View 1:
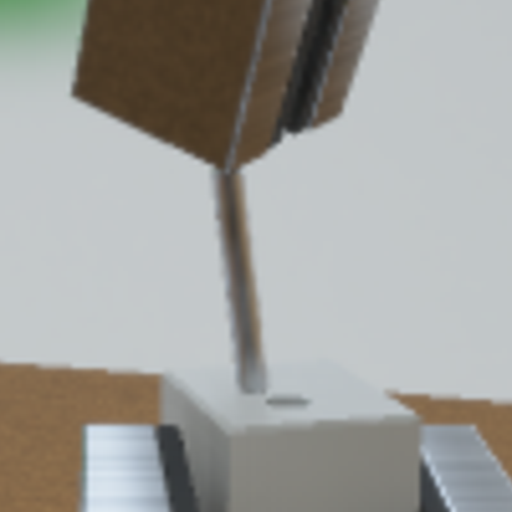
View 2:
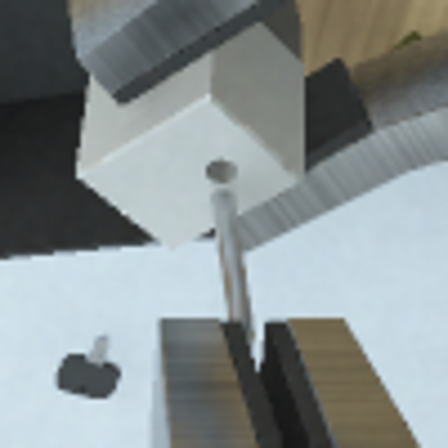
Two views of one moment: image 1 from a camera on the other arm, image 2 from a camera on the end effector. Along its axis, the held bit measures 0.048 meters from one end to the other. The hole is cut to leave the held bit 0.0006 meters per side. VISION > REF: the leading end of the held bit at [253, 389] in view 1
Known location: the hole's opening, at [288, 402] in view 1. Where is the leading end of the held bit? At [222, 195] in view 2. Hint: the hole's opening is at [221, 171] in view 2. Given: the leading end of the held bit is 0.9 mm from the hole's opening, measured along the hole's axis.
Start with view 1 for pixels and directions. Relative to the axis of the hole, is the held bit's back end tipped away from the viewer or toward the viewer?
Toward
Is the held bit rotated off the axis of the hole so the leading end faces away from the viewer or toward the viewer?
Away
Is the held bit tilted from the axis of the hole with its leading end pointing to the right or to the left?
Right
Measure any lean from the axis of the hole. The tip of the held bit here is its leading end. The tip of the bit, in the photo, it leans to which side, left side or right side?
right
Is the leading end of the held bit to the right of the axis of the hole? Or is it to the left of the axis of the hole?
Left
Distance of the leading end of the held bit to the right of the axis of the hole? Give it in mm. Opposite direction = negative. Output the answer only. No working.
-3.3
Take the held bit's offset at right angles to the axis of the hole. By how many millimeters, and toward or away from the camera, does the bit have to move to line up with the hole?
1.1 mm toward the camera.
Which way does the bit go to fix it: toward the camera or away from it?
Toward the camera, 1.1 mm.
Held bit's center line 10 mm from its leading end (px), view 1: [241, 288]
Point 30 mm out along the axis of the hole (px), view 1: [290, 78]
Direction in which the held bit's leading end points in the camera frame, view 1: [0.17, 0.91, 0.38]
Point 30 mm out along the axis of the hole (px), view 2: [210, 362]
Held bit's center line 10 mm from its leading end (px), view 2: [231, 257]
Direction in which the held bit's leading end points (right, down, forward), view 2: [-0.02, -0.83, 0.55]
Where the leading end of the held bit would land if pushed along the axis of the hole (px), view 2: [222, 190]
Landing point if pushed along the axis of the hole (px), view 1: [253, 398]
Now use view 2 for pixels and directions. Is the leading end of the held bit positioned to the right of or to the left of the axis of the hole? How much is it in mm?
0.2 mm right
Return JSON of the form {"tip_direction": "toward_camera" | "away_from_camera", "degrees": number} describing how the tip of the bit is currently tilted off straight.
{"tip_direction": "toward_camera", "degrees": 4}
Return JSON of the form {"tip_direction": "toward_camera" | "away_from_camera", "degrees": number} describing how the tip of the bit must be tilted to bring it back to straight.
{"tip_direction": "away_from_camera", "degrees": 4}
